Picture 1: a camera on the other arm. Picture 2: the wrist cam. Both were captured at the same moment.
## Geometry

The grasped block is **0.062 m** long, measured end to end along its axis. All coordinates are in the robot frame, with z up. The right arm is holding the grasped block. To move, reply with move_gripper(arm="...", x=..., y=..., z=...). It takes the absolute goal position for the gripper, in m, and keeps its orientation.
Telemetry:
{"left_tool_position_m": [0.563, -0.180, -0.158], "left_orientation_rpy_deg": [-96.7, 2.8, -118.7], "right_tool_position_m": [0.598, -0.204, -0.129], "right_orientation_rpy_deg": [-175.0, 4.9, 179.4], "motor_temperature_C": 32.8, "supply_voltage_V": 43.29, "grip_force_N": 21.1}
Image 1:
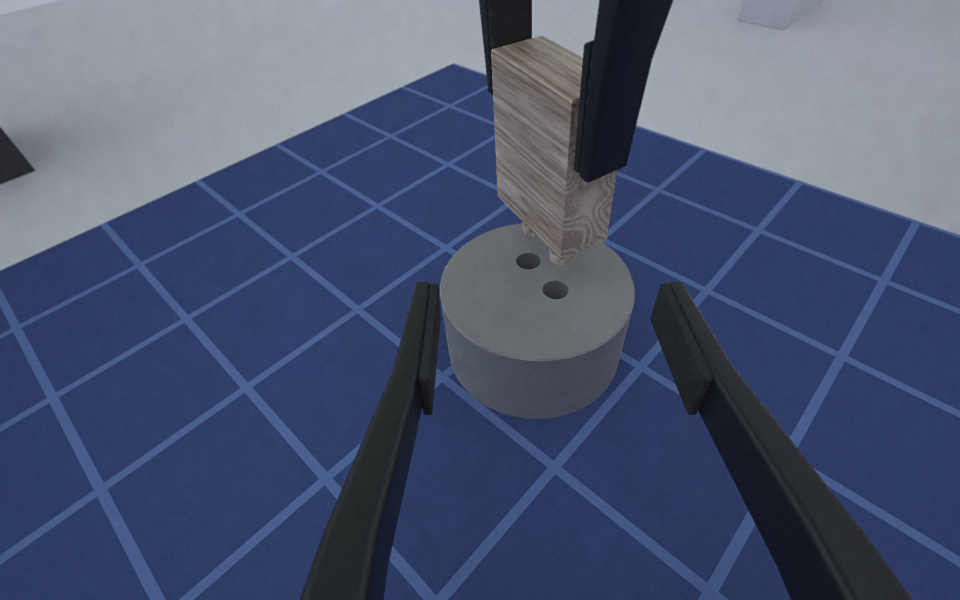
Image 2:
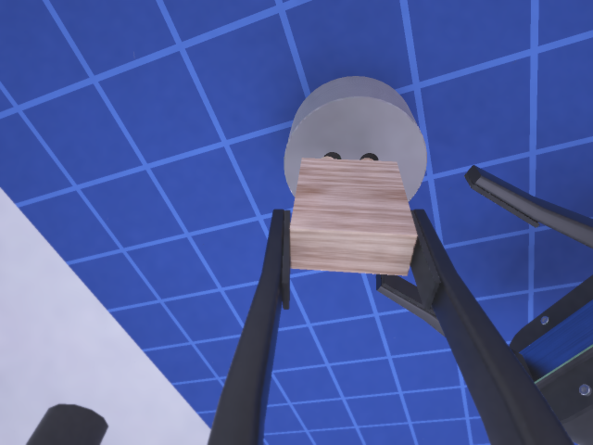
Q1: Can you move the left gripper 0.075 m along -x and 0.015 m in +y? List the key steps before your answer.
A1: Now at [0.563, -0.180, -0.158]
Move by [-0.075, 0.015, 0.000]
x: 0.563 - 0.075 = 0.488
y: -0.180 + 0.015 = -0.165
z: -0.158 + 0.000 = -0.158
Final answer: move_gripper(arm="left", x=0.488, y=-0.165, z=-0.158)
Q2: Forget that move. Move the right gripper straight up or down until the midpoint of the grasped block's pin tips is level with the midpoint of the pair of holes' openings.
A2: move_gripper(arm="right", x=0.598, y=-0.204, z=-0.141)
